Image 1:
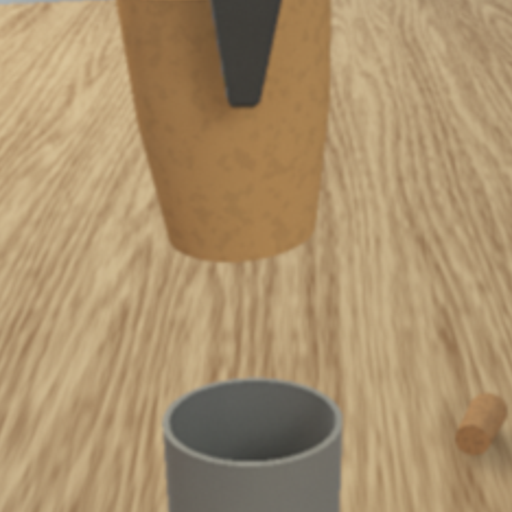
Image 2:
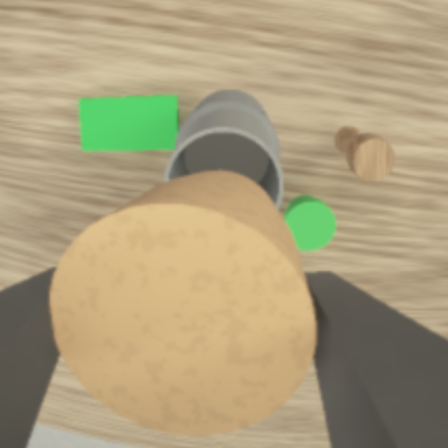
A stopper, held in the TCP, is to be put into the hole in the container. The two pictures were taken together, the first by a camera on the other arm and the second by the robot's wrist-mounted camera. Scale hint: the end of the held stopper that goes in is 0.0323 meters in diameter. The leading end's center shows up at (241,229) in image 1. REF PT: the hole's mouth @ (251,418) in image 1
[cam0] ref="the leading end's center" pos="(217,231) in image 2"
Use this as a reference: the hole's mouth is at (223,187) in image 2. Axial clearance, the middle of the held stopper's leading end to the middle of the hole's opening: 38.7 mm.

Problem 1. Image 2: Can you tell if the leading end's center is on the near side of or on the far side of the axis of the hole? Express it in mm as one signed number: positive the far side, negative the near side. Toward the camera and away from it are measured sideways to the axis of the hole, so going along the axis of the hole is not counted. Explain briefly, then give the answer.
Image 2: leading end at (217,231), hole at (223,187)
Image 1: leading end at (241,229), hole at (251,418)
Let g be the gap along the axis, d the offset away from image 2's camera, and s the offset to the right in image 2
s ≈ -0.1 mm
In image 2 it looks 9.4 mm out along the axis: 0.27 g + 0.96 d = 9.4
In image 1 it looks 33.8 mm out along the axis: 0.87 g - 0.01 d + 0.49 s = 33.8
Solving: g = 38.9 mm, d = -1.1 mm
Answer: -1.1
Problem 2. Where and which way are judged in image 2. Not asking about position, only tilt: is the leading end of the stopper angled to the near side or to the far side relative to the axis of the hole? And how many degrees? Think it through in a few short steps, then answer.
Leading end at (217,231)
30 mm back along its center line: (194,290)
If it were straight, that would be at (209,301)
The difference has a component of 9.0 px to the near side
At about 5.66 px/mm, that's 9.0 / 5.66 = 1.6 mm
Its tail end leans asin(1.6 / 30) = 3° that way, so its leading end points to the far side
Answer: Far side, 3 degrees
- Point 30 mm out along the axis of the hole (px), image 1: (249,274)
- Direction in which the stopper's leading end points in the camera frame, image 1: [0.12, 0.80, 0.58]
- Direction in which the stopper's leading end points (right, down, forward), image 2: [0.12, -0.07, 0.99]
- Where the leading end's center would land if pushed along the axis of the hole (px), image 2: (223,182)
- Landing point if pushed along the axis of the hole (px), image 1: (245,419)
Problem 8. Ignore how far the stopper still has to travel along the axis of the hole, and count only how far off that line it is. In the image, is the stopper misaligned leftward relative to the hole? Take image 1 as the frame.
Yes
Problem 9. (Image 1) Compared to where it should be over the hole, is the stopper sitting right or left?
left
